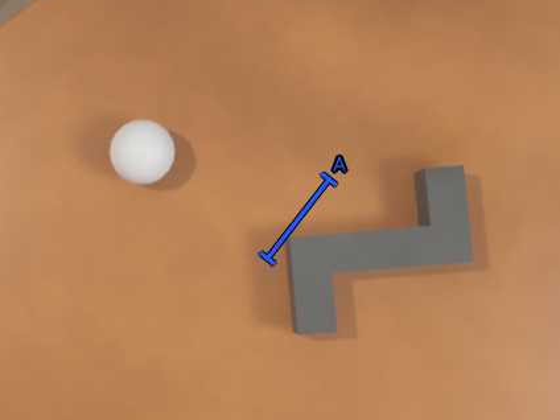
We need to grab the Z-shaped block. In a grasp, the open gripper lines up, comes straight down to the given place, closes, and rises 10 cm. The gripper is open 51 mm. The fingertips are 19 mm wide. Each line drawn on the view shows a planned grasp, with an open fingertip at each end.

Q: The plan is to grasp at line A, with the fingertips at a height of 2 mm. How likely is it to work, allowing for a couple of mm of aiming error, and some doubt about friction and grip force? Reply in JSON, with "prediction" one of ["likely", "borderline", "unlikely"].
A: {"prediction": "unlikely"}
